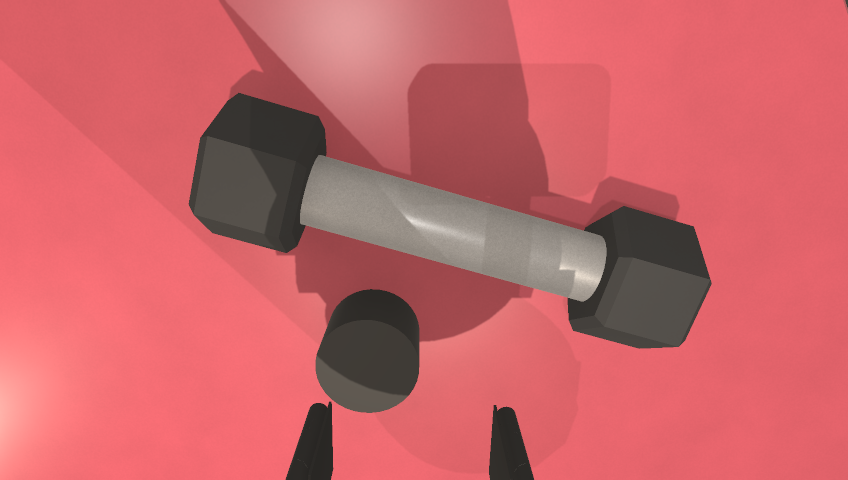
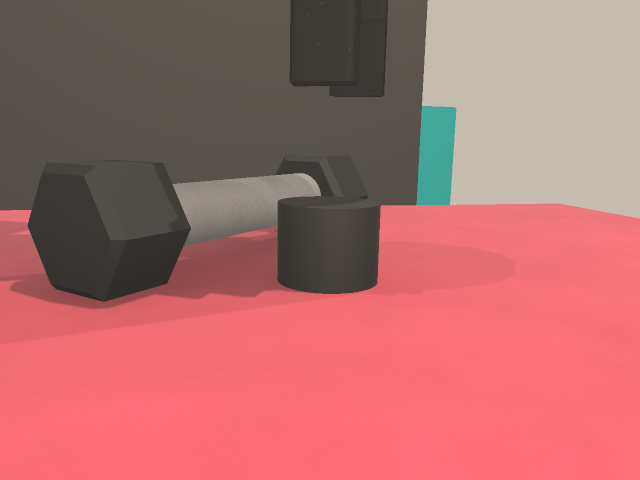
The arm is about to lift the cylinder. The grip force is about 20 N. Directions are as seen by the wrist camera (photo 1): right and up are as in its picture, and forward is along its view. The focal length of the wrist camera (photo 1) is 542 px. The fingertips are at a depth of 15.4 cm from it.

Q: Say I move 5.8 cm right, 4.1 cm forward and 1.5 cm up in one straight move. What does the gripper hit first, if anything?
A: The dumbbell

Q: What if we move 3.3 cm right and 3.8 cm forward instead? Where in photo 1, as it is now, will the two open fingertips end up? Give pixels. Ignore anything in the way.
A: (445, 397) and (572, 399)

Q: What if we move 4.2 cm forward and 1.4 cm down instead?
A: (352, 432) and (476, 434)

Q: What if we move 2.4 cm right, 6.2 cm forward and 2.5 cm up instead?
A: (420, 317) and (533, 319)

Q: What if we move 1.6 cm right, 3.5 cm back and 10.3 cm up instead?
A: (380, 21) and (586, 27)

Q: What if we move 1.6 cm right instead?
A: (389, 435) and (547, 438)
